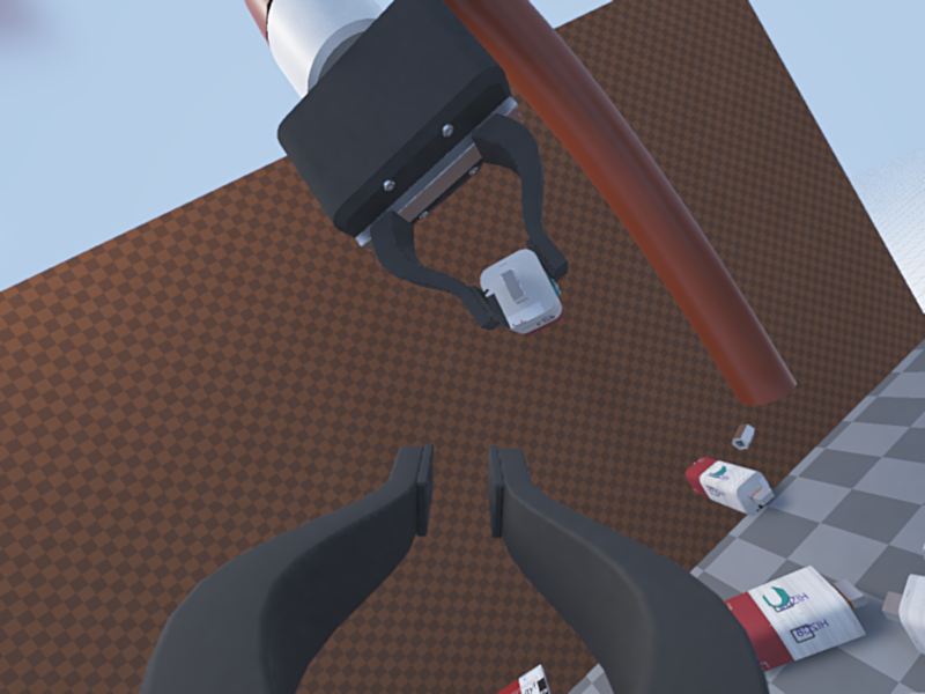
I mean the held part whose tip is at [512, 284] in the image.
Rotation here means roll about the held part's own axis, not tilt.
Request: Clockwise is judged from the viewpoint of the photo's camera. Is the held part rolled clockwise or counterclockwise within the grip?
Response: Clockwise
